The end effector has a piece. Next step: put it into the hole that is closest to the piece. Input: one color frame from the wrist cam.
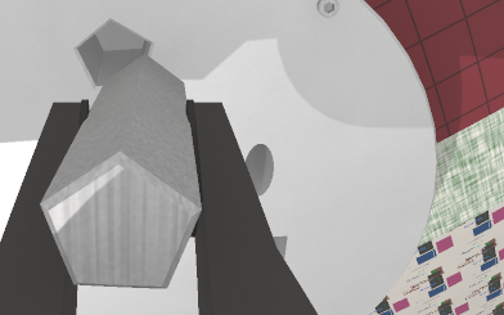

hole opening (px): (114, 58)
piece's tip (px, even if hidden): (144, 93)
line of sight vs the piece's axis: 13°
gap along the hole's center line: 12.1 mm
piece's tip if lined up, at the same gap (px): (111, 78)
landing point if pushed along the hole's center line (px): (145, 72)
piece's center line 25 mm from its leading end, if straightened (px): (142, 149)
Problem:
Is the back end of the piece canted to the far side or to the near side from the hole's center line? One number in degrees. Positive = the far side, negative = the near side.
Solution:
-15
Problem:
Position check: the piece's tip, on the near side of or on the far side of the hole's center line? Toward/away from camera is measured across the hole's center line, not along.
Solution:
far side
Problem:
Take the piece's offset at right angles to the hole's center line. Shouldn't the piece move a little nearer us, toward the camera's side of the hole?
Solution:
Yes
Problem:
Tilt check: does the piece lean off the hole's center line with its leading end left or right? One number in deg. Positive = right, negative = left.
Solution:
3
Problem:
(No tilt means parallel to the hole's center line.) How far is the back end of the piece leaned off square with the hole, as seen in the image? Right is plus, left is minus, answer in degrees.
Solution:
-3°
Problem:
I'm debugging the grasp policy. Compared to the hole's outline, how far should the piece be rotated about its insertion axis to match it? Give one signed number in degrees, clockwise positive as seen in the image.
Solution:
-5°
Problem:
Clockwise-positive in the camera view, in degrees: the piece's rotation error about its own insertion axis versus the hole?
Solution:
5°
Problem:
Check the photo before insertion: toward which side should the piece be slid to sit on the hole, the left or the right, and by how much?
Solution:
The left, 8.6 mm
